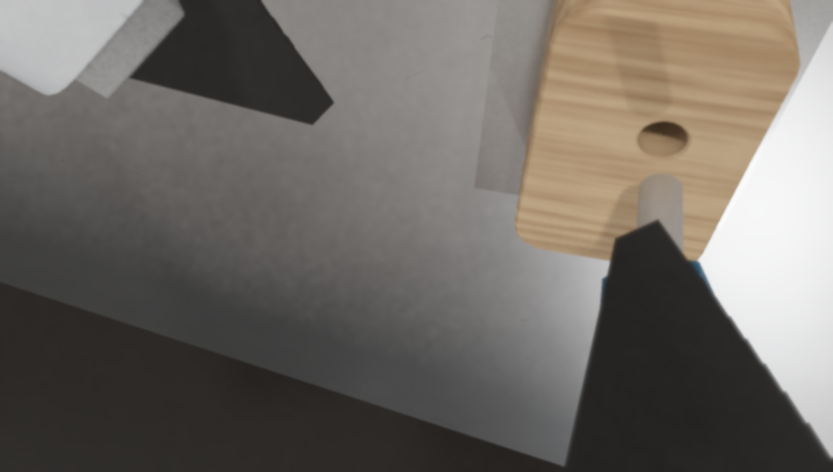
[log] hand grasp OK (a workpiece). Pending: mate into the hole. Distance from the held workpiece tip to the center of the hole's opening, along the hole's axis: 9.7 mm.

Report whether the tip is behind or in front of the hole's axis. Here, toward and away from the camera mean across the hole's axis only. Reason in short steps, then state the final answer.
Tip at (660,188), hole at (662,141)
Gap along the axis ≈ 9.7 mm
Pushed straight in, it lands at (660,152)
Its miss has a component of 10.9 px away from the viewer
Scale that way ≈ 3.74 px/mm
Offset = 10.9 / 3.74 = 2.9 mm
Answer: behind
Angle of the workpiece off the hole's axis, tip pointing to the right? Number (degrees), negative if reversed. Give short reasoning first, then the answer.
Tip at (660,188)
10 mm back along its center line: (659,228)
If it were straight, that would be at (660,229)
The difference has a component of 0.6 px to the left
At about 5.82 px/mm, that's 0.6 / 5.82 = 0.1 mm
Its tail end leans asin(0.1 / 10) = 1° that way, so its tip points to the right
Answer: 1
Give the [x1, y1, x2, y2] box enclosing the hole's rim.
[637, 123, 688, 159]
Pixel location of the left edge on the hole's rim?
(636,142)
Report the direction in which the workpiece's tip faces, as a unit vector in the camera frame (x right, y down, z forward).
[0.21, -0.74, 0.64]
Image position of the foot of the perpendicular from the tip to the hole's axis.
(662,178)
